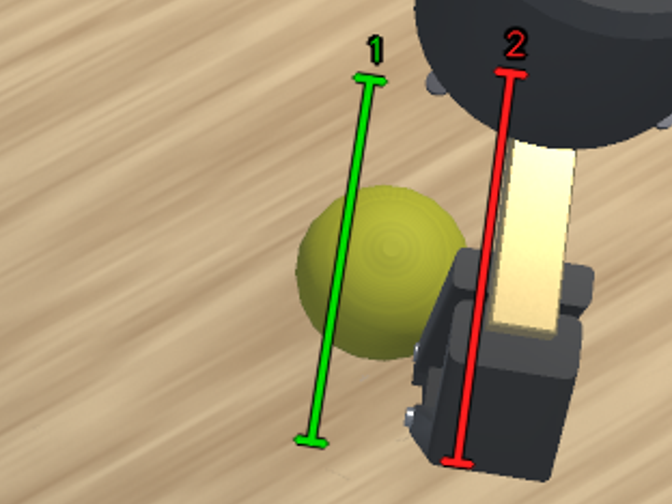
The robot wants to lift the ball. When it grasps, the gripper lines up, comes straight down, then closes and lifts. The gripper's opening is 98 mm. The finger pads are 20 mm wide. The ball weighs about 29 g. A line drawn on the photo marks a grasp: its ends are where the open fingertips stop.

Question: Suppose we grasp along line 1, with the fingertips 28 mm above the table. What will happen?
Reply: It's held firmly, and lifts cleanly.
